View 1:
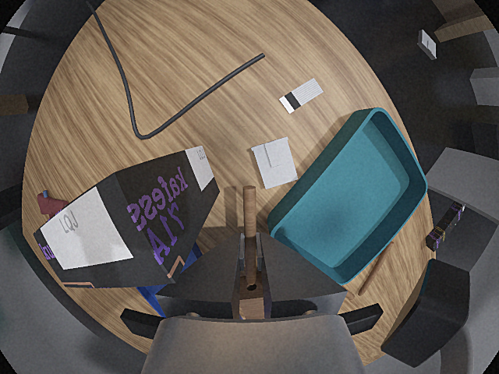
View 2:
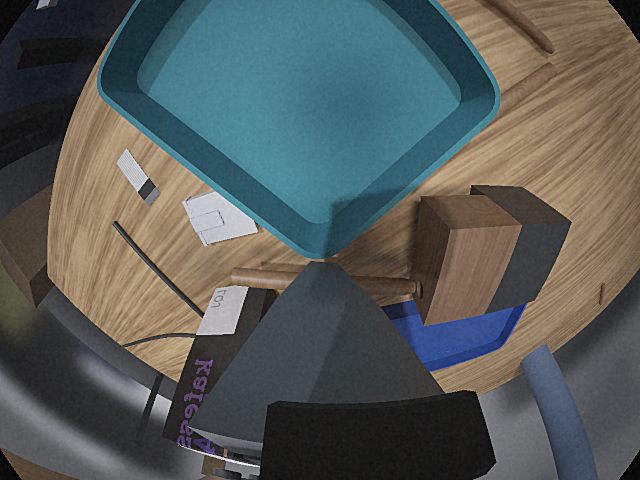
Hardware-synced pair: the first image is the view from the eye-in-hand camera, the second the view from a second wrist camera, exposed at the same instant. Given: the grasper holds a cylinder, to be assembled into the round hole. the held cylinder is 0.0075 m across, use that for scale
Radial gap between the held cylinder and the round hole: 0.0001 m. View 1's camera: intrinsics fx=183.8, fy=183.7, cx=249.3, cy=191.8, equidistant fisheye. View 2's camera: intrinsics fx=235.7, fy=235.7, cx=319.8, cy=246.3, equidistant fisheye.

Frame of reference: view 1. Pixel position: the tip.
(251, 282)

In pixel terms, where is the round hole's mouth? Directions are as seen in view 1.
(251, 287)

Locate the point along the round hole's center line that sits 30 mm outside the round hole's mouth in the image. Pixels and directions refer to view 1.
(243, 257)

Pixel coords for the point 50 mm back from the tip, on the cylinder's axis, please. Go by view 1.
(250, 225)

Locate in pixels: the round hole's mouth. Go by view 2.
(419, 290)

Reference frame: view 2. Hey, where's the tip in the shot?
(413, 286)

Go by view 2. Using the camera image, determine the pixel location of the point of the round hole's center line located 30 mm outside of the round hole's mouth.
(350, 297)

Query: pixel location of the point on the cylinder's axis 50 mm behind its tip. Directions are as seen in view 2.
(294, 281)

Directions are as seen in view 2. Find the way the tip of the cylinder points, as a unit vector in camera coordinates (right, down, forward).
[1.00, 0.07, 0.03]

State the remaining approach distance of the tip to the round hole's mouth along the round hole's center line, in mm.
2.5 mm

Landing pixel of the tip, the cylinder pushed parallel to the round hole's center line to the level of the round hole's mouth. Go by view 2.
(418, 286)

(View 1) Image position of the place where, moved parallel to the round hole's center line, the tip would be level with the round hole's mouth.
(251, 285)

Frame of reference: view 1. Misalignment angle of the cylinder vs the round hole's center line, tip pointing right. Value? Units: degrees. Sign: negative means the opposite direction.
-10

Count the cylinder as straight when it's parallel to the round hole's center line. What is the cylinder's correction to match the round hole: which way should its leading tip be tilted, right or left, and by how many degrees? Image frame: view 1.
Right, 10 degrees

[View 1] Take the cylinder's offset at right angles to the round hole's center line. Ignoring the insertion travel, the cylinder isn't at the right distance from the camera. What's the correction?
Bring it closer to the camera.

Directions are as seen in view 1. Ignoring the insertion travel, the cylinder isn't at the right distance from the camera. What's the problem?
It's too far from the camera.
